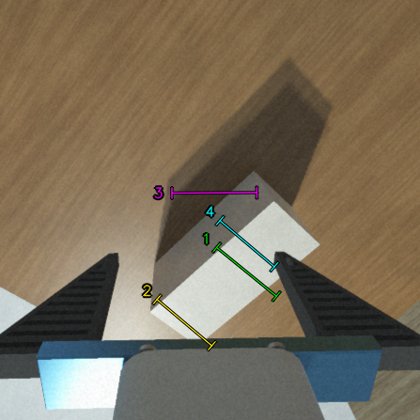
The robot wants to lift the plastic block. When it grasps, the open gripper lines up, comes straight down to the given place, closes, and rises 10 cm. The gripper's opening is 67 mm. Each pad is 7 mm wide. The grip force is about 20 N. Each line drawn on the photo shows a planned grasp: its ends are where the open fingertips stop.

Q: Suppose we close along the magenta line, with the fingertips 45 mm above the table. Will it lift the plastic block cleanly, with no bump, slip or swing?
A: No.
